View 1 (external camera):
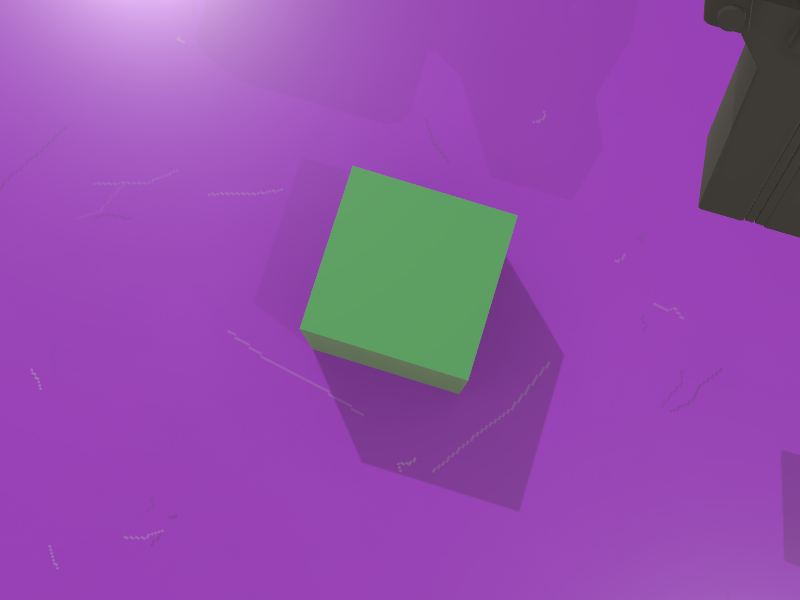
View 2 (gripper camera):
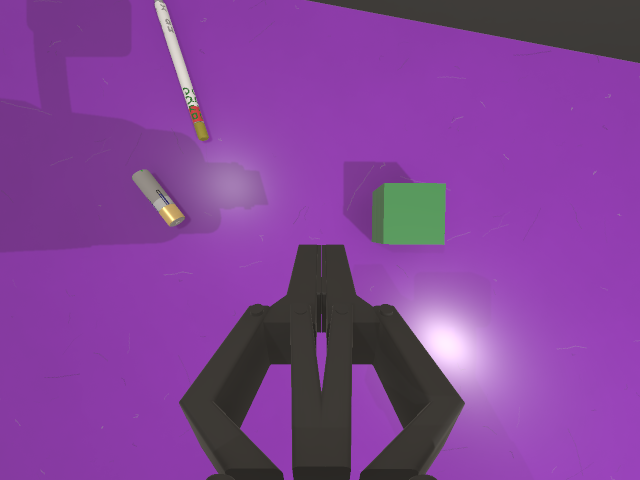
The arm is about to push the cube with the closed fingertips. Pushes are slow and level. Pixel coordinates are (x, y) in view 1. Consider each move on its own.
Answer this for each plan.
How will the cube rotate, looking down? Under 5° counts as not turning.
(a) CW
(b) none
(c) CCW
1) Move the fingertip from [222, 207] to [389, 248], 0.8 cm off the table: a
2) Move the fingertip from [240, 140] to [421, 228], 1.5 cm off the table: a
